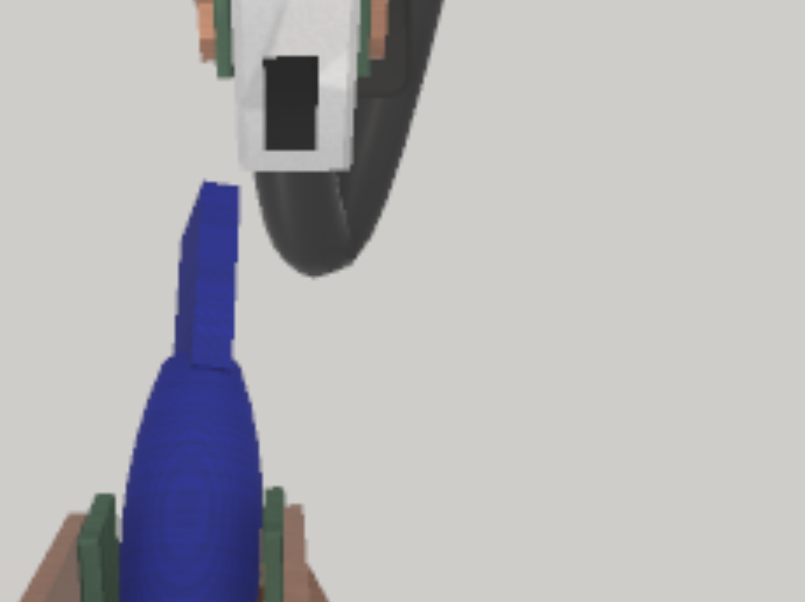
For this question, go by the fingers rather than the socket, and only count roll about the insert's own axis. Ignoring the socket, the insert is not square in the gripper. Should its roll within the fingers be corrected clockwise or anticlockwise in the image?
Anticlockwise
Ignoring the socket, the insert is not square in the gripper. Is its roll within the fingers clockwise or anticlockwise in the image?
Clockwise
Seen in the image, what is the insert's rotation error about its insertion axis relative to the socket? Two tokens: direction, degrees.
clockwise 14
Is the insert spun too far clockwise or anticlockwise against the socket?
clockwise
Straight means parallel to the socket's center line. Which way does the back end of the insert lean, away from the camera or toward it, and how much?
Away from the camera, 9 degrees.
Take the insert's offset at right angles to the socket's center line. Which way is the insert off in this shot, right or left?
It's off to the left.
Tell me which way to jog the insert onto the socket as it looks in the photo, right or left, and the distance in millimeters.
Right, 11.3 millimeters
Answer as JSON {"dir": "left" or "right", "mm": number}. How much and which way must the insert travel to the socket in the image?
{"dir": "right", "mm": 11.3}
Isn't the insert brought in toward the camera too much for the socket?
No
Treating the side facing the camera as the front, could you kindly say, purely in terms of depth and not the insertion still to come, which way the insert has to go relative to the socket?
Toward the front
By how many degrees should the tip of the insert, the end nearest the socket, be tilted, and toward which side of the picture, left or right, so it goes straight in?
3° to the left
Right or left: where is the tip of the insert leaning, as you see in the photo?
right
